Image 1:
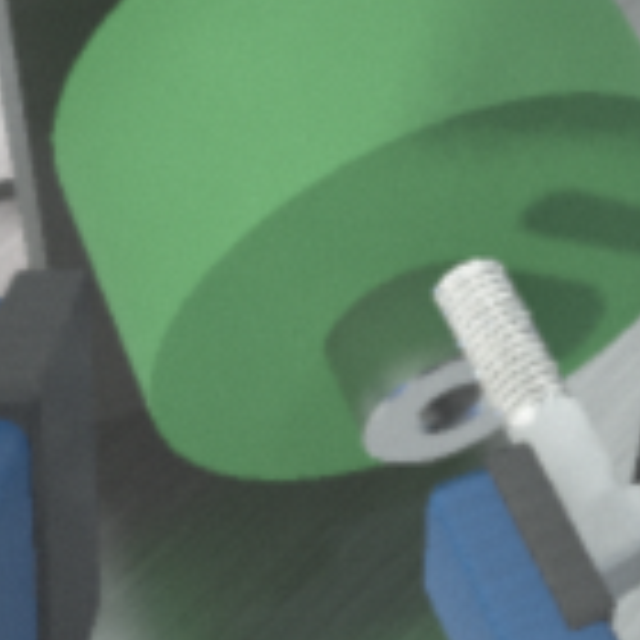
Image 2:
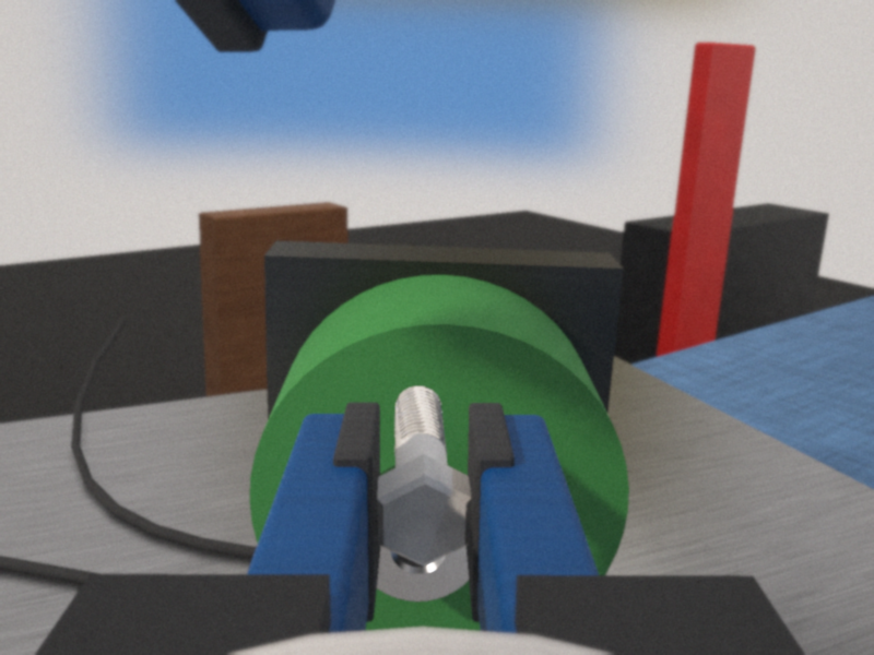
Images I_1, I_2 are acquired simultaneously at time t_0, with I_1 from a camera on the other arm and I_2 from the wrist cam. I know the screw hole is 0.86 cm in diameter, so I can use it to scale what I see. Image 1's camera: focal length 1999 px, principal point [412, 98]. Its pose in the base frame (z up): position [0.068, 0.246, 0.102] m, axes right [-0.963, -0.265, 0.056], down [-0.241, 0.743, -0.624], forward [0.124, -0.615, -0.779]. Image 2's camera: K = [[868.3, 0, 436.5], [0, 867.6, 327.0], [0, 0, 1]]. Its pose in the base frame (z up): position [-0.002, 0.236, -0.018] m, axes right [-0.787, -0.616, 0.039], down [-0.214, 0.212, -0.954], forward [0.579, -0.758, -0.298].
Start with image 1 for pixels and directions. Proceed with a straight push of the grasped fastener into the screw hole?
Not yet. Tilt the grasped fastener's tail end 3.9° to the near side, pivoting on its tip. Shift the grasped fastener 7.7 mm left and 27.2 mm to the far side. Then push it straight in.
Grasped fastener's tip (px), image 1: [467, 280]
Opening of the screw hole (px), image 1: [454, 408]
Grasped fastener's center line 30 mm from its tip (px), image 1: [600, 523]
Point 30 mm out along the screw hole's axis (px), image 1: [566, 632]
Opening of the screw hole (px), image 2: [418, 549]
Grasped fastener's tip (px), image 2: [418, 406]
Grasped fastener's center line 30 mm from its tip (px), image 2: [423, 500]
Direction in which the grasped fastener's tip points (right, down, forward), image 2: [-0.04, -0.36, 0.93]
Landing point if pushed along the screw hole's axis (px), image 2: [418, 405]
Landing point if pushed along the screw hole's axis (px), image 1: [465, 277]
